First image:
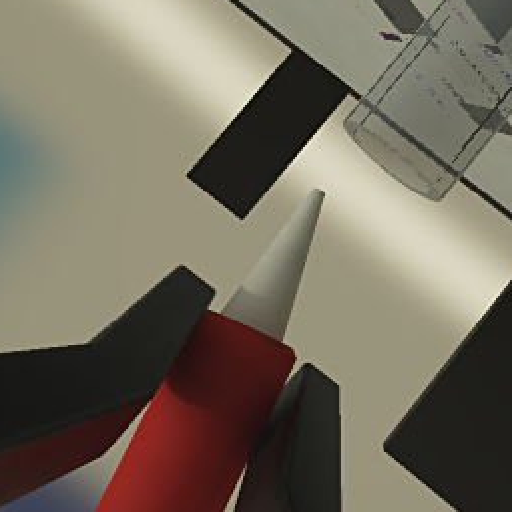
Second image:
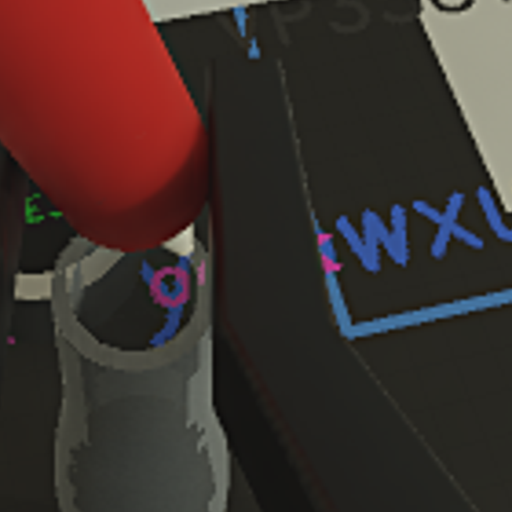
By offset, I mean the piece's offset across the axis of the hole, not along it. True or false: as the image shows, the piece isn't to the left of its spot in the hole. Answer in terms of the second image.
True
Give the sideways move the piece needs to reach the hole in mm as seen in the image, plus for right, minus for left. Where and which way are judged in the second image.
-5.4 mm
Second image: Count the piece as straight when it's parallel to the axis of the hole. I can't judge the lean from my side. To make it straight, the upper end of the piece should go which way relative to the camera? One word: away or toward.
away
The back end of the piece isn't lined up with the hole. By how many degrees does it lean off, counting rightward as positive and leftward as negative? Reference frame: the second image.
-12°
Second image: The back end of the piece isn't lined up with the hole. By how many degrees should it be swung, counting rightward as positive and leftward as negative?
+12°
